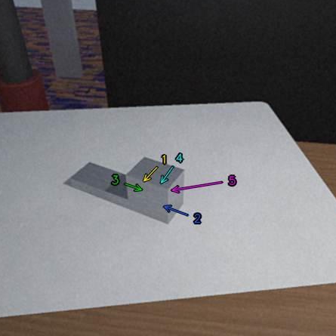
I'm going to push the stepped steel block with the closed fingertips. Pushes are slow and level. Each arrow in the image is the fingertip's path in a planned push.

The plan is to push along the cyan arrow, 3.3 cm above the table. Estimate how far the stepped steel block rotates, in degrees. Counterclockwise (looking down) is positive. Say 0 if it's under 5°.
-15
